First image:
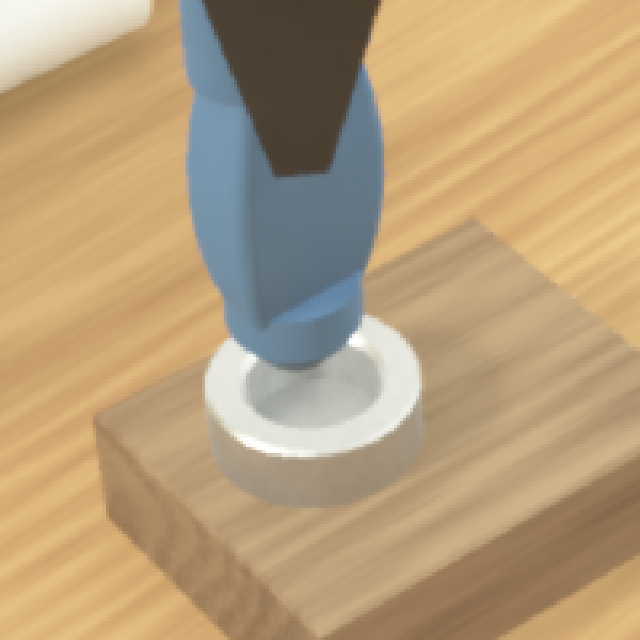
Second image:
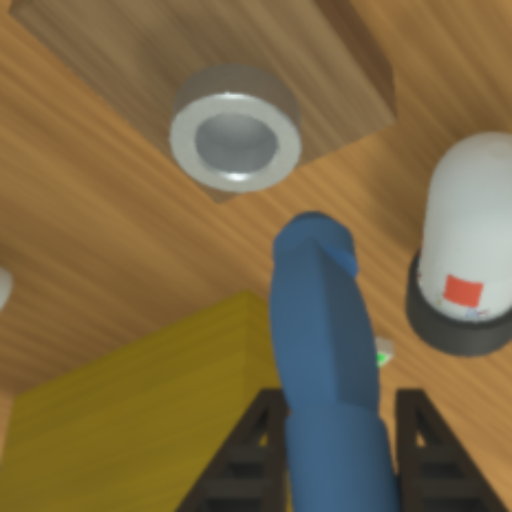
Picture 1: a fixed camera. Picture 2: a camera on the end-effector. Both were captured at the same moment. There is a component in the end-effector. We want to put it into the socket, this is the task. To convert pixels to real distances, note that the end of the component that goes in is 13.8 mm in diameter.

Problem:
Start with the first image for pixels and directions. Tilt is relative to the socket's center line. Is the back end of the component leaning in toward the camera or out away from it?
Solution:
toward

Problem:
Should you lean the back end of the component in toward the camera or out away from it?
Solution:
away

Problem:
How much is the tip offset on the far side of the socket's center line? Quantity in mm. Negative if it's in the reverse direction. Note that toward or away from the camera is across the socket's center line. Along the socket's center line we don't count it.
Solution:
-13.3

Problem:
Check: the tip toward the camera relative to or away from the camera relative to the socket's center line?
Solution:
Toward

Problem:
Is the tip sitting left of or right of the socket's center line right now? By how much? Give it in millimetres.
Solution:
Left, 1.5 mm

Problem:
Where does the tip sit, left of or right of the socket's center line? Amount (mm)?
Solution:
Left, 1.5 mm

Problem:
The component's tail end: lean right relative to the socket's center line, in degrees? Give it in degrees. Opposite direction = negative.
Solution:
1

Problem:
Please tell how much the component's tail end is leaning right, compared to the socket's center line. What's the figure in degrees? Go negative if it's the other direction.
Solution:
1
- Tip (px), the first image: (295,341)
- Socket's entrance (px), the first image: (312,377)
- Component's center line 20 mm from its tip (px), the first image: (287,198)
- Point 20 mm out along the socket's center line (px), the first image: (301,233)
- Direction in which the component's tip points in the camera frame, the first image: [0.03, 0.64, 0.77]
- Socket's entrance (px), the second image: (235,148)
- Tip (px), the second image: (310,227)
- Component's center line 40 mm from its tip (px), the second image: (338,437)
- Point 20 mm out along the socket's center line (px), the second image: (230,233)
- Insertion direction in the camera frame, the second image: [-0.03, -0.86, 0.51]
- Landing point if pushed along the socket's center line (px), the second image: (309,154)
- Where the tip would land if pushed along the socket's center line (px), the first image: (305,464)

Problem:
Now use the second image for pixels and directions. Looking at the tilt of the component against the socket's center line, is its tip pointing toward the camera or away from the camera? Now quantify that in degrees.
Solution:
Away, 1°
